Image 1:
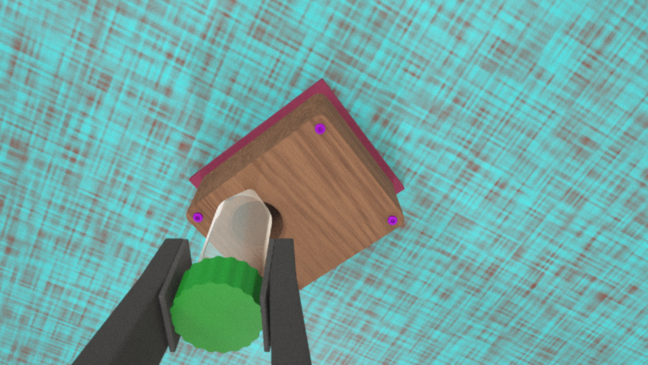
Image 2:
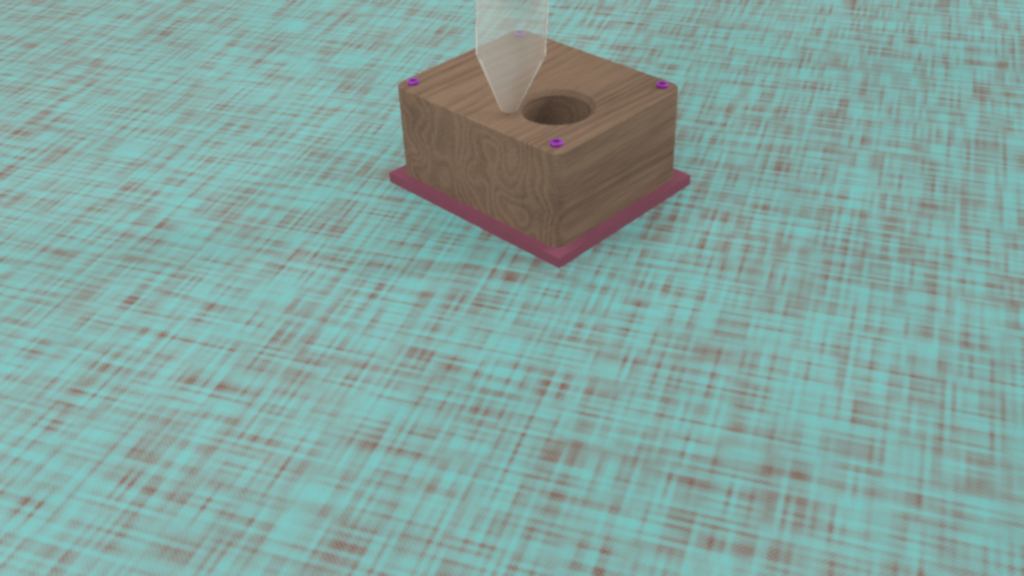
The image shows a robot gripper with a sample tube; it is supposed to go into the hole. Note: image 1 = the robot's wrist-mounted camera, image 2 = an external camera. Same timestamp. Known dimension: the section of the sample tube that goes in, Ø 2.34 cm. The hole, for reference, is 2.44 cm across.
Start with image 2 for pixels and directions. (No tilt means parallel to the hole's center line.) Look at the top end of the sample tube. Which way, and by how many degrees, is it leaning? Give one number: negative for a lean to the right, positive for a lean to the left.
-3.5°
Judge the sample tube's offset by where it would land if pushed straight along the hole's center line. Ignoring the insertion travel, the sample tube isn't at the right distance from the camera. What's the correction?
Move it farther from the camera.
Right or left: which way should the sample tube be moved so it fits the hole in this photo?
right
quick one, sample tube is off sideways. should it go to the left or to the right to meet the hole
to the right
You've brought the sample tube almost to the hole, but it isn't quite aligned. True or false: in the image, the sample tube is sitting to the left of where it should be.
True
